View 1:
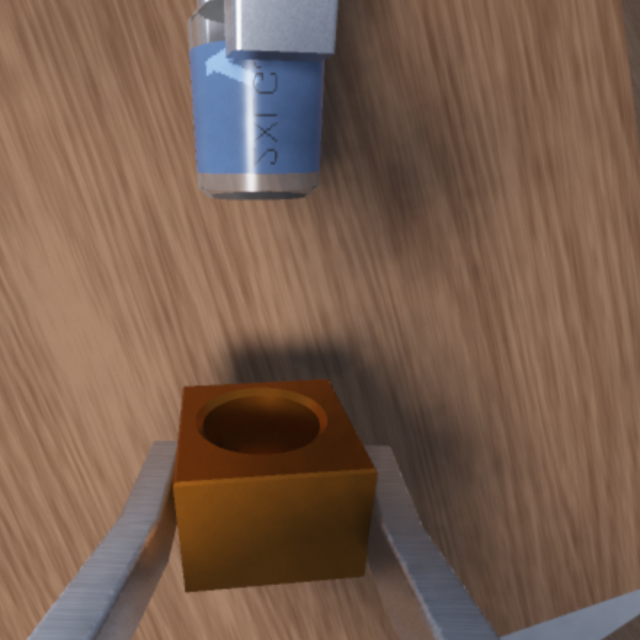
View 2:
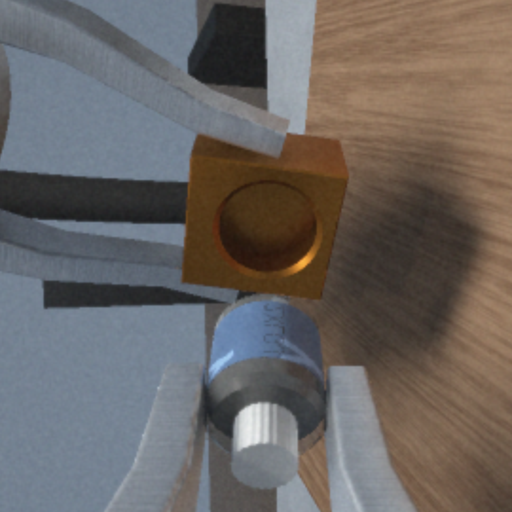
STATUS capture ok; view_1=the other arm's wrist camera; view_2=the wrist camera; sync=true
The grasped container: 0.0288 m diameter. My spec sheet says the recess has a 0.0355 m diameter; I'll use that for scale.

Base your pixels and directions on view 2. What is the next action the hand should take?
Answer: It's lined up and straight, so guide it straight in.
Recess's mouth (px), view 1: (261, 417)
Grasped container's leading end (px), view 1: (258, 195)
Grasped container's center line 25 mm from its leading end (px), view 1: (257, 70)
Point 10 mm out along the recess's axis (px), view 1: (261, 387)
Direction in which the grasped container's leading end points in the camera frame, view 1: [0.01, 0.89, 0.46]
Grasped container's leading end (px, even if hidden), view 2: (267, 334)
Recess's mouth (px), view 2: (267, 232)
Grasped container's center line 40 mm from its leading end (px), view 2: (265, 441)
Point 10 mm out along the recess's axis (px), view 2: (267, 245)
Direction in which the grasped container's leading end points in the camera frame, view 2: [0.01, -0.56, 0.83]
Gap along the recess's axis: 62 mm
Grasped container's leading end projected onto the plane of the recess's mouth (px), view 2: (268, 231)
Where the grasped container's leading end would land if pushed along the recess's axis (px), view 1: (260, 416)
